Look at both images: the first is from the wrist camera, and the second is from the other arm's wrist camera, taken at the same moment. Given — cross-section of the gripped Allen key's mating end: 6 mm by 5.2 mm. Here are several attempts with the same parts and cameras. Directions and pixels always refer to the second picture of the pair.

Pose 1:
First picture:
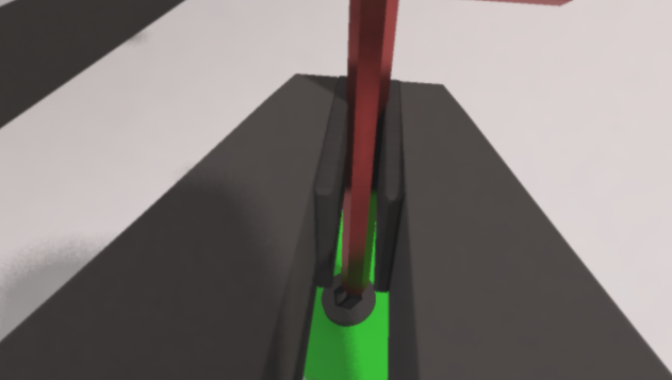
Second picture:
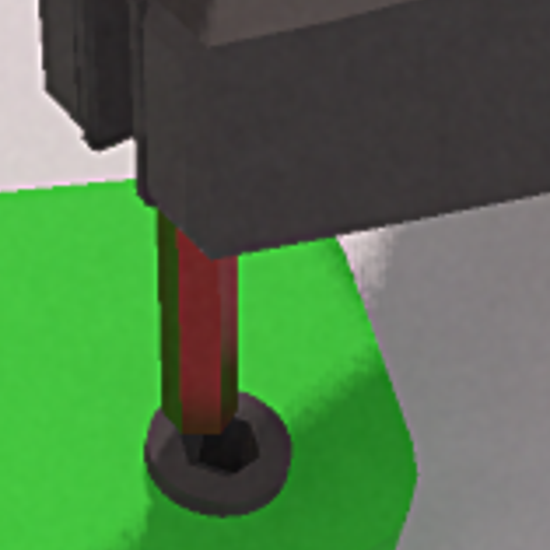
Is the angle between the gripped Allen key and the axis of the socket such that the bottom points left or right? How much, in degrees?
Right, 10 degrees

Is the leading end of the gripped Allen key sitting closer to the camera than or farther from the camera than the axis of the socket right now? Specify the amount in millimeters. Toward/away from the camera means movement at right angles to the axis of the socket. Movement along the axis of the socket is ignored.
Farther, 0.6 mm

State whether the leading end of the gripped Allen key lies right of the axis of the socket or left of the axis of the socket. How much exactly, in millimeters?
Left, 2.0 mm

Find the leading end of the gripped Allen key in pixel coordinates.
[200, 414]

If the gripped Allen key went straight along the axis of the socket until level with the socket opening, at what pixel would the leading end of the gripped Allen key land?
[196, 431]

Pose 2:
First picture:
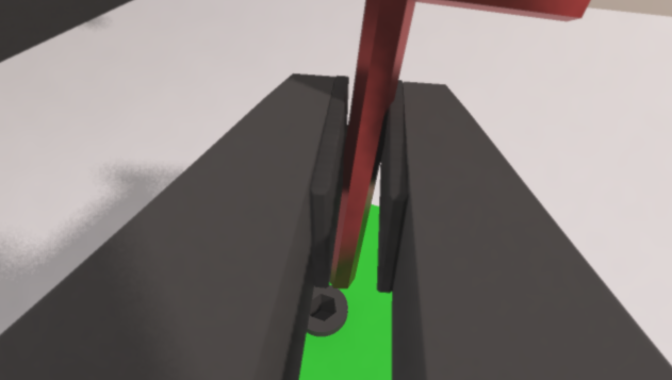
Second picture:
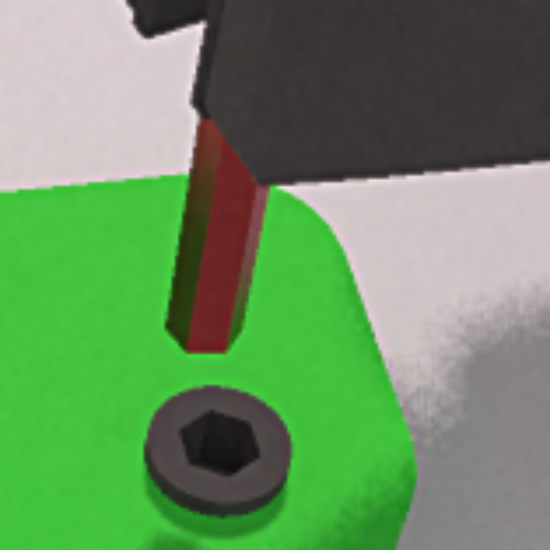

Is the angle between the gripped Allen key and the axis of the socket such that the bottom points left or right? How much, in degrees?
Right, 2 degrees

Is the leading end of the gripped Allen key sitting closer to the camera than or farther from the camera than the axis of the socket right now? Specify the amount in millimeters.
Farther, 2.3 mm

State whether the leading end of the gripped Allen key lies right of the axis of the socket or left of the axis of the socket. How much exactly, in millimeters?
Left, 3.2 mm

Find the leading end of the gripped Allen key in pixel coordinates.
[202, 332]

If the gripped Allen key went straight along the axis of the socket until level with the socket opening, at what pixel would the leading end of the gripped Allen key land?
[185, 411]

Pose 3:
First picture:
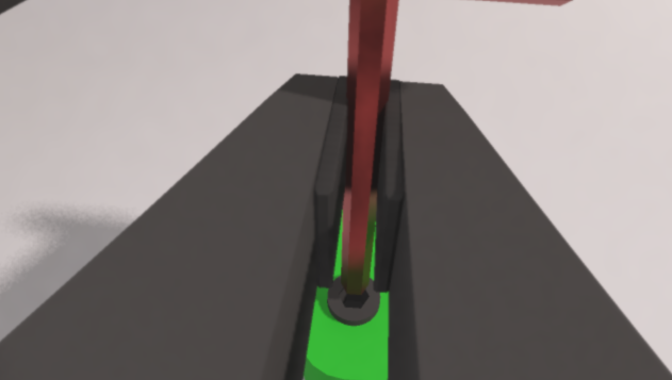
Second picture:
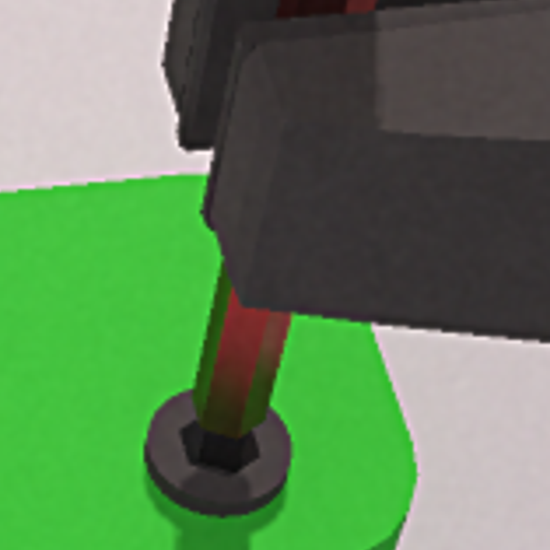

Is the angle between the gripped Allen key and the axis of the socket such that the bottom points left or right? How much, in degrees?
0 degrees

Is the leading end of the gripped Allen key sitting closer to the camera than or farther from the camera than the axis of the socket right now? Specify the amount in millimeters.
0.0 mm

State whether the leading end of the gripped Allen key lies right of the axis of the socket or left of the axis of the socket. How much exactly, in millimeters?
0.0 mm

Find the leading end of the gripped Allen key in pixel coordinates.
[227, 411]

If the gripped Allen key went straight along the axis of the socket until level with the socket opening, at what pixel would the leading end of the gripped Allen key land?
[219, 443]
